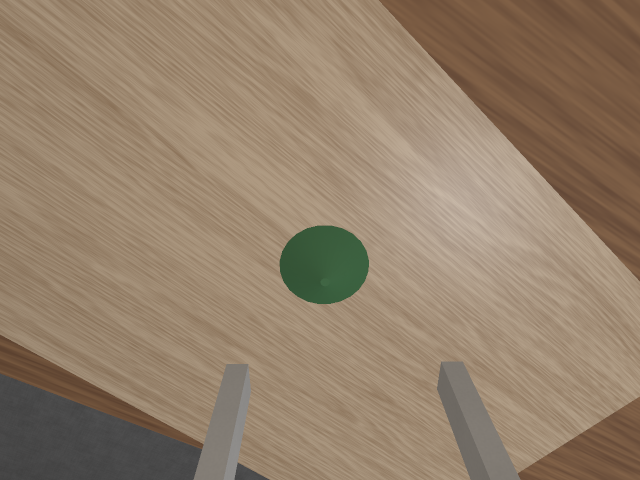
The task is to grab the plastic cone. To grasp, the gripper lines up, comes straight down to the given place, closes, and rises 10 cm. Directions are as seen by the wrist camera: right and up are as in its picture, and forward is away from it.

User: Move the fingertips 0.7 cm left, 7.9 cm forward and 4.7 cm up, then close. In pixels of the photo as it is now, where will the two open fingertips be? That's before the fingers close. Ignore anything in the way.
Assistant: [262, 243] and [383, 242]

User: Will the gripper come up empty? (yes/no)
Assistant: yes
